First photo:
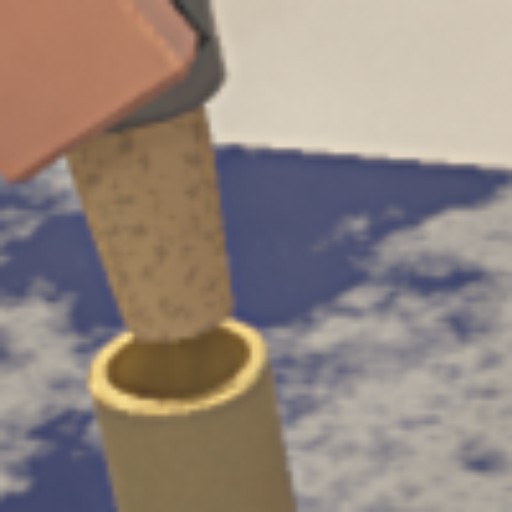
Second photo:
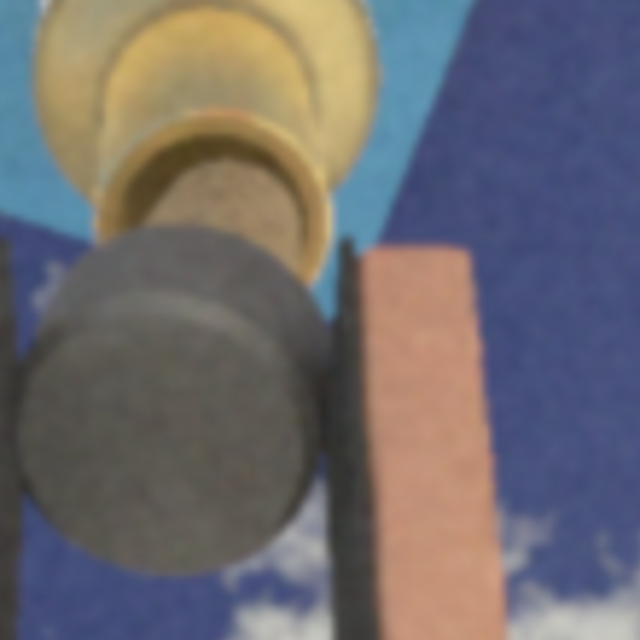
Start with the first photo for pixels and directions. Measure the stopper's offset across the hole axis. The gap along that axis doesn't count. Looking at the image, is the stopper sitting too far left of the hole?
No
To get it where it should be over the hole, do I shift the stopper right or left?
left
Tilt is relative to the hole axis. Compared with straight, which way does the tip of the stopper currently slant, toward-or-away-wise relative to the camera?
Toward the camera
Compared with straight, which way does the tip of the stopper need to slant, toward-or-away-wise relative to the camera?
Away from the camera
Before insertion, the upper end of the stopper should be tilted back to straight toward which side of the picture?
Right
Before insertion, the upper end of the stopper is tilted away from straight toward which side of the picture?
Left
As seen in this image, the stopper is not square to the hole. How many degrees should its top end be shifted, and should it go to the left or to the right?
2 degrees, to the right
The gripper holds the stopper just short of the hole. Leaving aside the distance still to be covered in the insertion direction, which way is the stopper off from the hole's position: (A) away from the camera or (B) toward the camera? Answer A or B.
B
